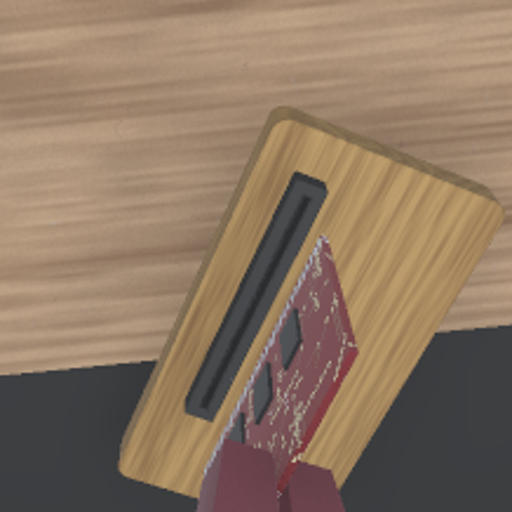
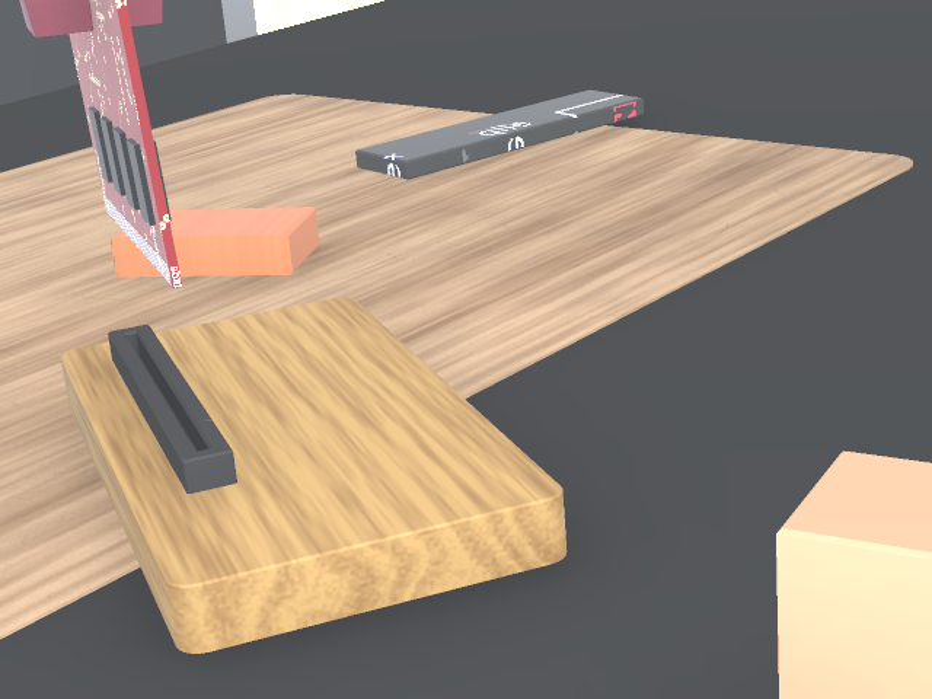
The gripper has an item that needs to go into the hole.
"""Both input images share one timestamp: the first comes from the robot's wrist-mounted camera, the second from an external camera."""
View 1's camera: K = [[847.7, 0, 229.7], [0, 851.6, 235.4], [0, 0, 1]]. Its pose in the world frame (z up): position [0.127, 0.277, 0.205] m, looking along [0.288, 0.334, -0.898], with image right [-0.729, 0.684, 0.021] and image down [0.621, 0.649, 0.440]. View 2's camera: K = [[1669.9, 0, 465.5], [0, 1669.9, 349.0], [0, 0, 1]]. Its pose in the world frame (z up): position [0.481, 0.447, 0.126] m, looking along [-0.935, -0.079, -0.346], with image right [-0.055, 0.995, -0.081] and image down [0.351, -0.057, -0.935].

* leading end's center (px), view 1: (261, 361)
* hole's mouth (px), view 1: (251, 310)
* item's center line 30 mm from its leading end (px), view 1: (266, 442)
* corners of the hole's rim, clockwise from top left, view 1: (302, 199), (309, 202), (207, 408), (200, 405)
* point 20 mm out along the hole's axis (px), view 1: (255, 354)
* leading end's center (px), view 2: (141, 246)
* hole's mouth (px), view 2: (163, 384)
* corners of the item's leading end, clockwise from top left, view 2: (108, 214), (116, 213), (181, 285), (171, 287)
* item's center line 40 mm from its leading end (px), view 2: (95, 25)
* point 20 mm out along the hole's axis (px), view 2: (147, 281)
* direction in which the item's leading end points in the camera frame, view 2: [0.13, 0.94, 0.32]
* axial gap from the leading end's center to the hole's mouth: 26.0 mm
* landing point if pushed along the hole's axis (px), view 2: (161, 380)
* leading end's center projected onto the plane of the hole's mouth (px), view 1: (255, 302)
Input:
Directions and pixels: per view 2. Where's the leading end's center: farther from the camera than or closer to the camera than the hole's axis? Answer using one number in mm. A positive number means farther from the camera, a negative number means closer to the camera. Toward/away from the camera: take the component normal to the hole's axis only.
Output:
2.4
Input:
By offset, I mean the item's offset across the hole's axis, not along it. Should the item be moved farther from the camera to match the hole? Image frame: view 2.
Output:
No
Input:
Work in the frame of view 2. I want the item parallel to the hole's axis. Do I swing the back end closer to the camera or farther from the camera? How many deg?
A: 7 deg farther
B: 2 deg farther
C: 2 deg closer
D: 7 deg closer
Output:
C
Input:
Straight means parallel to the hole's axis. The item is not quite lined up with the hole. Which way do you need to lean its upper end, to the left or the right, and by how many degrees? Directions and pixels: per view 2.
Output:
To the right, 3°
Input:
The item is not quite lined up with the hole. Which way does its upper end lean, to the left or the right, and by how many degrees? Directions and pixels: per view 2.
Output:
To the left, 3°
